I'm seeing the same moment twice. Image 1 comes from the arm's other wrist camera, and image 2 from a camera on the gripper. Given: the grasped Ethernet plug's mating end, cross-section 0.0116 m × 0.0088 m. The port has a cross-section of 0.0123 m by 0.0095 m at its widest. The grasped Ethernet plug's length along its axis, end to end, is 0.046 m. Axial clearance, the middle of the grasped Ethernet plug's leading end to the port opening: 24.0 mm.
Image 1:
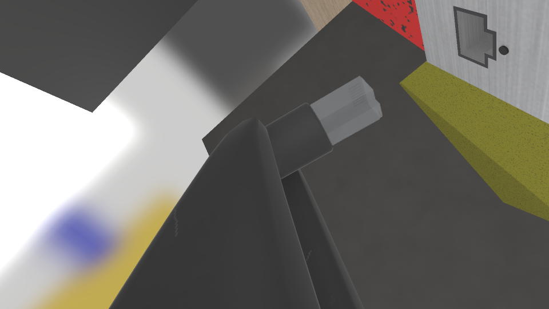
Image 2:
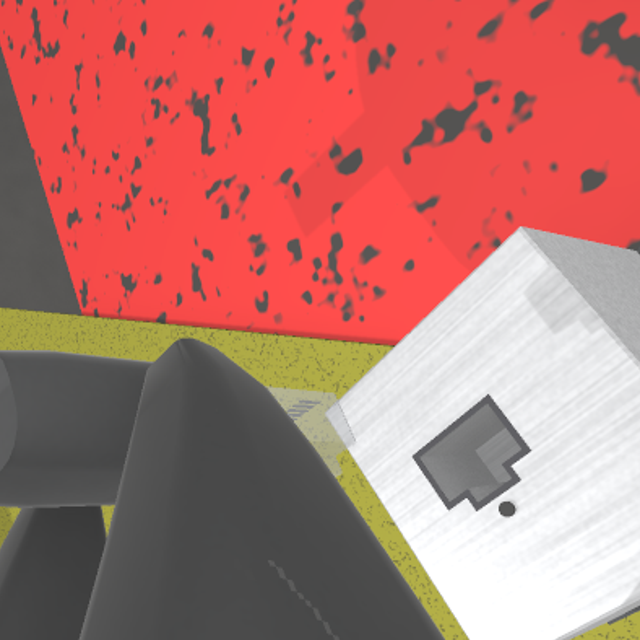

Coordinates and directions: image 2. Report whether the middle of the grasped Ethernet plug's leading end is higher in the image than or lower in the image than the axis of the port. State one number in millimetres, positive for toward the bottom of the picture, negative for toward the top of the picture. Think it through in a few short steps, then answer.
Tip at [311, 441], port at [468, 453]
Gap along the axis ≈ 24.0 mm
Pushed straight in, it lands at [421, 431]
Its miss has a component of 27.3 px toward the top of the picture
Scale that way ≈ 7.39 px/mm
Offset = 27.3 / 7.39 = 3.7 mm
Answer: -3.7
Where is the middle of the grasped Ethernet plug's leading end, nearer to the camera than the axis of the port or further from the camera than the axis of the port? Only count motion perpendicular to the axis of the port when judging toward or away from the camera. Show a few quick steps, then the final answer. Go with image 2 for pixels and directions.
Image 2: tip at [311, 441], port at [468, 453]
Image 1: tip at [370, 97], port at [471, 37]
Let g be the gap along the axis, d the offset away from image 2's camera, and s the offset downward in image 2
s ≈ -3.7 mm
In image 2 it looks 17.1 mm out along the axis: 0.49 g + 0.87 d + 0.03 s = 17.1
In image 1 it looks 24.2 mm out along the axis: 0.86 g + 0.49 d - 0.15 s = 24.2
Solving: g = 23.9 mm, d = 6.3 mm
Answer: Further
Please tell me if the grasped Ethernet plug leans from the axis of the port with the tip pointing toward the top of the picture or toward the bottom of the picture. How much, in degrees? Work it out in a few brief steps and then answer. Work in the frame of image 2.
Tip at [311, 441]
30 mm back along its center line: [115, 434]
If it were straight, that would be at [115, 459]
The difference has a component of 25.0 px toward the top of the picture
At about 10.2 px/mm, that's 25.0 / 10.2 = 2.5 mm
Its back end leans asin(2.5 / 30) = 5° that way, so its tip points toward the bottom of the picture
Answer: Down, 5 degrees
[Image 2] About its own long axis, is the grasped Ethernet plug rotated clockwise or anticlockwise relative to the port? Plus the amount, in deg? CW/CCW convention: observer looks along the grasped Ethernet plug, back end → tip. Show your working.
Across its tip, its midline runs from [297, 410] to [324, 474]
Matched to the port, that would run from [294, 412] to [328, 471]
So it's rolled about 7° clockwise
Answer: Clockwise, 7 degrees
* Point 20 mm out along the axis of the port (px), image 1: [395, 88]
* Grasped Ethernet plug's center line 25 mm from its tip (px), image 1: [288, 144]
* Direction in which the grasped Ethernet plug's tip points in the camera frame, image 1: [0.86, -0.49, -0.14]
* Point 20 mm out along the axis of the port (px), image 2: [379, 465]
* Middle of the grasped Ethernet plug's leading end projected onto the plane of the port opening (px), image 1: [451, 42]
